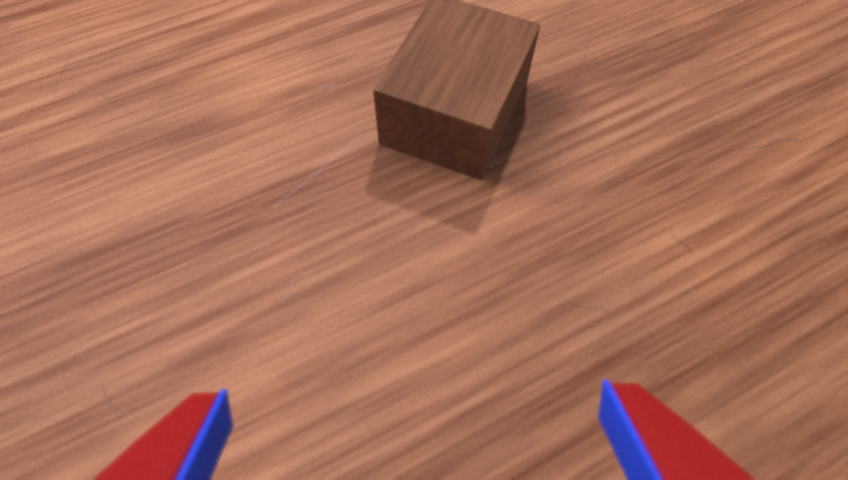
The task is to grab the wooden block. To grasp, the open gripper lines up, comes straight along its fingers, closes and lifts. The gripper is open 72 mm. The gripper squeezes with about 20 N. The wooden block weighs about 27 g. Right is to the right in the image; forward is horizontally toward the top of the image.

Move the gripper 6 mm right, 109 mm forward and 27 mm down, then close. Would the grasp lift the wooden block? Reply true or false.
true
